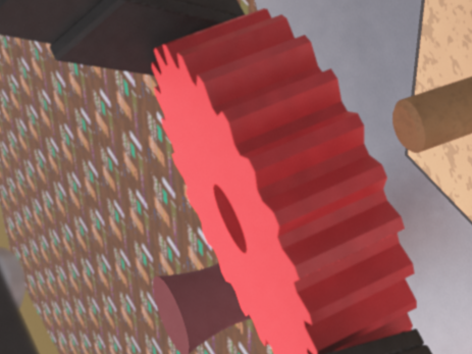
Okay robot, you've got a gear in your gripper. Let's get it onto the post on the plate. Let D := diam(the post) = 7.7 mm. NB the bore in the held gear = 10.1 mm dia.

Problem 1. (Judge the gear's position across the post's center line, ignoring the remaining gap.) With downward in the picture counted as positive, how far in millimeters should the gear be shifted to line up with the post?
-2.8 mm
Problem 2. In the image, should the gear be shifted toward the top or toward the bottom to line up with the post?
Toward the top
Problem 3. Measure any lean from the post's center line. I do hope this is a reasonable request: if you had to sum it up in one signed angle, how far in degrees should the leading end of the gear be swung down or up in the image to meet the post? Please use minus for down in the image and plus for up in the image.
-4°
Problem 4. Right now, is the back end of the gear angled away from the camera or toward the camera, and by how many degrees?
Away from the camera, 7 degrees
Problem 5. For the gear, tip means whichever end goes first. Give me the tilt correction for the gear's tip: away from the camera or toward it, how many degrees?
Away from the camera, 7°
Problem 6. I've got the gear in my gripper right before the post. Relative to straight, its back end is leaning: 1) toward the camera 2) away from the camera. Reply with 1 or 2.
2
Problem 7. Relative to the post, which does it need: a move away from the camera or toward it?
toward
